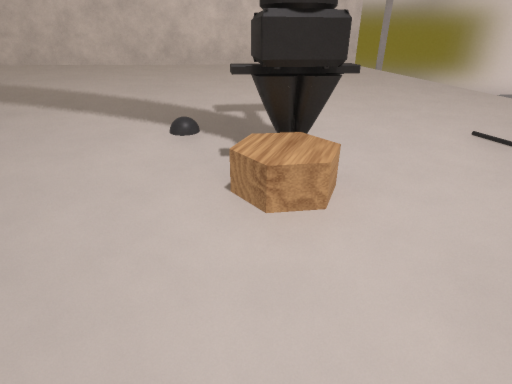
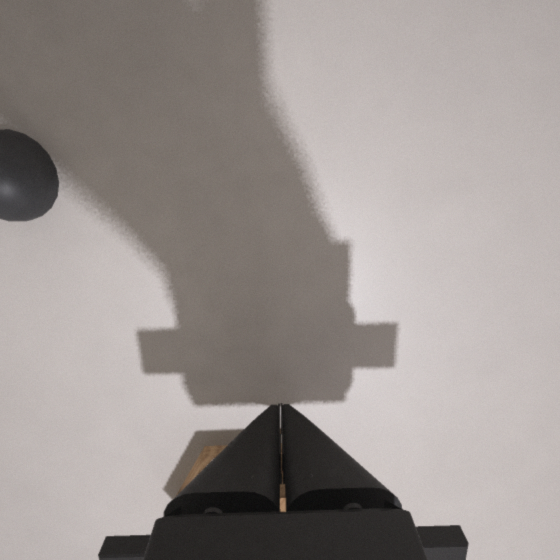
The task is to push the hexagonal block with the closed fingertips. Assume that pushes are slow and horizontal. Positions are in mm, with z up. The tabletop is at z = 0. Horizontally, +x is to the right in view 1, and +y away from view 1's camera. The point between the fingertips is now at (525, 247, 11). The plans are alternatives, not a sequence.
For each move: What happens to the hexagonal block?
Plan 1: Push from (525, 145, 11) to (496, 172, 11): It slides, and turns clockwise by about 25° (seen from above).
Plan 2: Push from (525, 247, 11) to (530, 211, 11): It slides, and turns clockwise by about 10° (seen from above).
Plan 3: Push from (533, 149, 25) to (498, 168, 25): It slides, and turns clockwise by about 25° (seen from above).
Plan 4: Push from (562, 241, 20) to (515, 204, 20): It slides, and turns counterclockwise by about 20° (seen from above).
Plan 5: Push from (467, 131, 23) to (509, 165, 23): It slides, and turns counterclockwise by about 15° (seen from above).
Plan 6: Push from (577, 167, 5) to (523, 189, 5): It slides along with almost no turn.
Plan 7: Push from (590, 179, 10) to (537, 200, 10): It slides, and turns counterclockwise by about 25° (seen from above).
